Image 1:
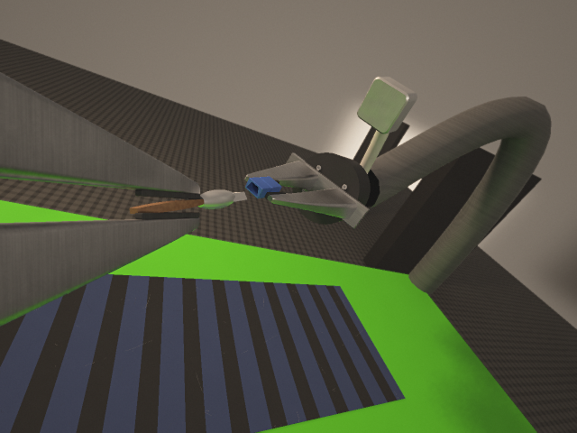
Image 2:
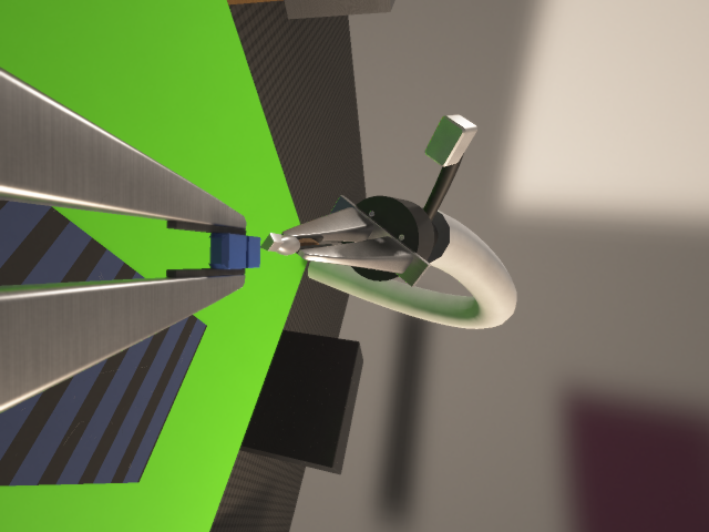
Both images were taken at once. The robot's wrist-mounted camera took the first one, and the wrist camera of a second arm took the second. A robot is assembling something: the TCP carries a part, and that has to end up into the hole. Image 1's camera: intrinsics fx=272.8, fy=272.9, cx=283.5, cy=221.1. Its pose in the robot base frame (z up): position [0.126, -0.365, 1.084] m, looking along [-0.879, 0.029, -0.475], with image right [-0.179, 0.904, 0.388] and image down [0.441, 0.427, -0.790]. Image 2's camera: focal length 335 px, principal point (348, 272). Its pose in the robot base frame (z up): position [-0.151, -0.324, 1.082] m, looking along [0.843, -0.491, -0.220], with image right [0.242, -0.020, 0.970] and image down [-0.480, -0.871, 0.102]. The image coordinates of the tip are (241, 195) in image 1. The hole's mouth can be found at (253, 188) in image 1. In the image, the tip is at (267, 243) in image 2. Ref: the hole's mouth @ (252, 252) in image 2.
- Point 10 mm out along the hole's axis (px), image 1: (243, 189)
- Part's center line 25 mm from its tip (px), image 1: (209, 200)
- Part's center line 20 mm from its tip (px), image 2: (286, 245)
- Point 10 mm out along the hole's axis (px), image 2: (264, 252)
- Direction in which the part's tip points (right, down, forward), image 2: [-0.26, 0.04, -0.96]
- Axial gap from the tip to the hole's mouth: 15 mm
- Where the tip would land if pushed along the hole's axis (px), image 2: (250, 241)
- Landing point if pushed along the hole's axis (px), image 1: (257, 193)

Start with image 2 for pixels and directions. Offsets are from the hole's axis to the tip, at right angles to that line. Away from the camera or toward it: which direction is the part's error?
Away from the camera.

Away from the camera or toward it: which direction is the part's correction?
Toward the camera.

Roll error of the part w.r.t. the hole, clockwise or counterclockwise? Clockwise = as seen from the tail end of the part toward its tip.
Counterclockwise

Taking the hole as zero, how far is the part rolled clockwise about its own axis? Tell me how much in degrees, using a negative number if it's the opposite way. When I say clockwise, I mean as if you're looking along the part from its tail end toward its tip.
-37

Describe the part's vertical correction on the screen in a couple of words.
Move it down

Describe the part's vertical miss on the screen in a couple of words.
Too far up
